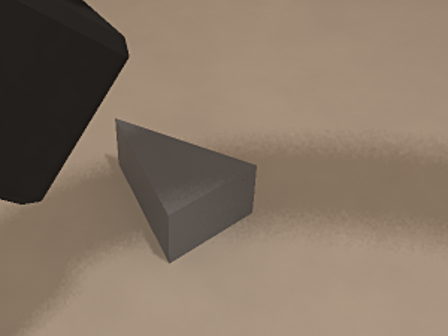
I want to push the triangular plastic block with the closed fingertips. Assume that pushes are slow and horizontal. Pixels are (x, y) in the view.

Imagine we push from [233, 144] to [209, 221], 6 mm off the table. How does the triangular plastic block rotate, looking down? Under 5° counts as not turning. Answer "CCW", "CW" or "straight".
CW
